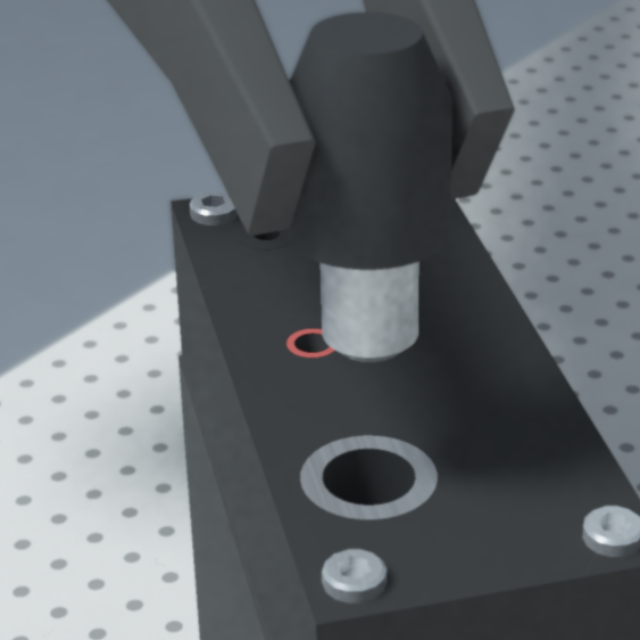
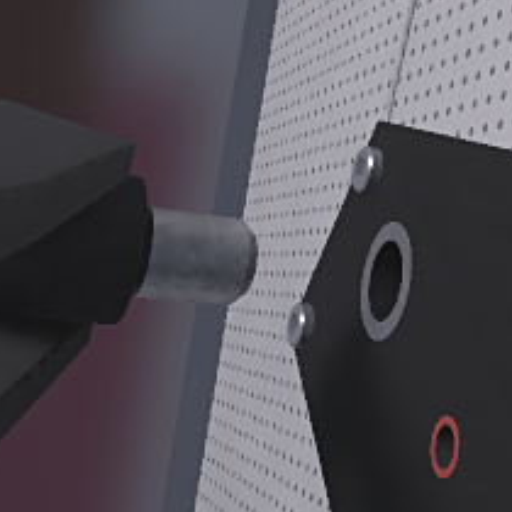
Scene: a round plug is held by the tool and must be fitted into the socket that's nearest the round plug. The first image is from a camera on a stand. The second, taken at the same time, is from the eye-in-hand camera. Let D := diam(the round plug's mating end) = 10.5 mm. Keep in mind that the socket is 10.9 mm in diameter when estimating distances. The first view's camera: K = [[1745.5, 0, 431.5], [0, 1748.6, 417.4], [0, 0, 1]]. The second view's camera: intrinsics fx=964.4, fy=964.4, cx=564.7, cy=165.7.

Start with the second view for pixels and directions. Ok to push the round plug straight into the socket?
Yes. It's lined up and straight, so guide it straight in.
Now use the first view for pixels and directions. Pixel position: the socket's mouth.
(368, 476)
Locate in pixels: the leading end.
(370, 344)
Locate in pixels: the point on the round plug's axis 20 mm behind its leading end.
(368, 178)
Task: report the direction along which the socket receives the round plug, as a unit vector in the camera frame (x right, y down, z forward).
[-0.02, 0.81, 0.58]
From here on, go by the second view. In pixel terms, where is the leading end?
(247, 263)
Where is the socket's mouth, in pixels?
(385, 280)
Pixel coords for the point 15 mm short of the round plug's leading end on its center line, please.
(117, 248)
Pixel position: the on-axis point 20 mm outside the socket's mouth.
(233, 260)
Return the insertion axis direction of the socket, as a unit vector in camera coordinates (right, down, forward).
[0.83, 0.18, 0.53]
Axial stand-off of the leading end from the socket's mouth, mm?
18.3 mm
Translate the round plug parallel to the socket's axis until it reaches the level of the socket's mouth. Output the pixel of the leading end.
(384, 281)
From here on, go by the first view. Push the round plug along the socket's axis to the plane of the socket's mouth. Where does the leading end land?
(370, 476)
